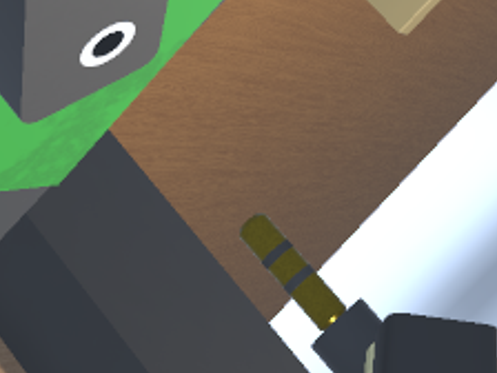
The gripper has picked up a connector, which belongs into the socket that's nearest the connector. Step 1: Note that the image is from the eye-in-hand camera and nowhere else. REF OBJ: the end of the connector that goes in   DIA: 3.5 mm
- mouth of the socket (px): (107, 43)
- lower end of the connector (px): (249, 221)
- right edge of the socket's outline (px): (123, 32)
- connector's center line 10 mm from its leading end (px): (311, 292)
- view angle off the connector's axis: 80°
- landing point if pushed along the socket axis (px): (100, 46)

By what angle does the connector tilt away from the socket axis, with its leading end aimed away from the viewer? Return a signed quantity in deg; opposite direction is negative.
-6

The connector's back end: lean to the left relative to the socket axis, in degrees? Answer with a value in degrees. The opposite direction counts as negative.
-1
